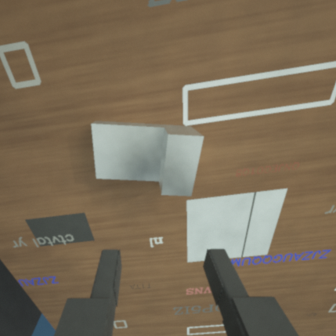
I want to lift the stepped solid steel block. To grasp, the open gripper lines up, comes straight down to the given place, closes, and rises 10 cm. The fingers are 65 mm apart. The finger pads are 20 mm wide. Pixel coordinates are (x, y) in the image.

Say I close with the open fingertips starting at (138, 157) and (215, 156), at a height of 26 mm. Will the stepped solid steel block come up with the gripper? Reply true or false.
true
